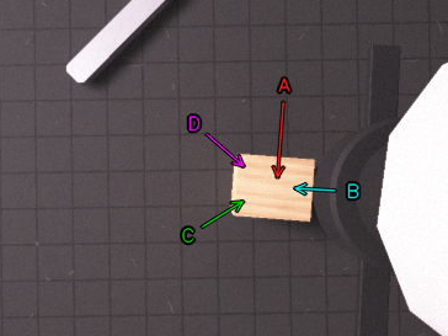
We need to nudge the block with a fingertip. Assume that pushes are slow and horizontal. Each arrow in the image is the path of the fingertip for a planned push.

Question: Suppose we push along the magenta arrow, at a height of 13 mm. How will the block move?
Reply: It slides along with almost no turn.
